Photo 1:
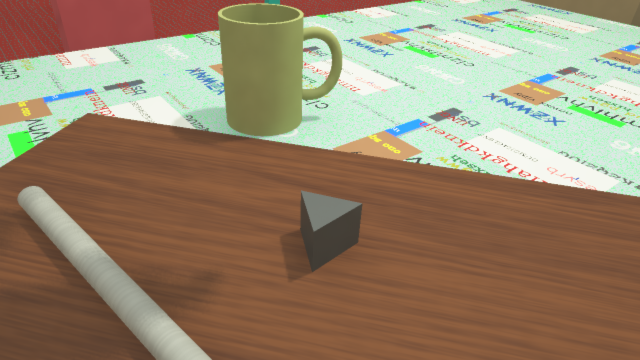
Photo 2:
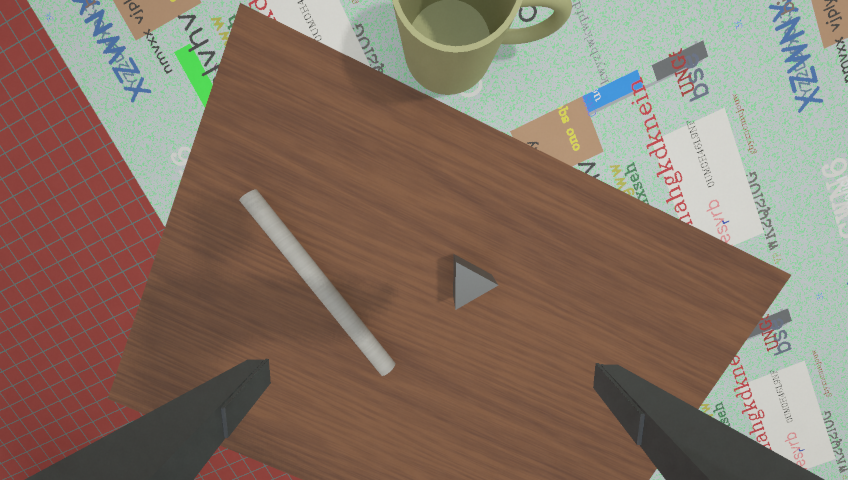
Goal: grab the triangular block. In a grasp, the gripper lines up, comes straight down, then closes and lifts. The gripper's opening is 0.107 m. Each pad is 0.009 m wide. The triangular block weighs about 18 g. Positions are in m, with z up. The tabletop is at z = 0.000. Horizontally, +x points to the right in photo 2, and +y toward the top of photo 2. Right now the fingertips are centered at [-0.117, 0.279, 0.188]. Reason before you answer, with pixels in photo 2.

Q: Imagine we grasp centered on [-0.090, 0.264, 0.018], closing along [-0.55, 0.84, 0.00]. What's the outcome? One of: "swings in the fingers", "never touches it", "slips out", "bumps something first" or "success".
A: Open fingertips: [428, 219] and [498, 326]
Their height above the table: 0.018 m
Way in: clear.
The fingers overlap it by 0.012 m from their tips.
Width at the pads: 0.033 m
Once gripped, the pads press on it head-on.
Weight: about 18 g
Center of mass: [467, 280], 0.006 m horizontally from the middle of where it's gripped
The pads can hold that.
Answer: success
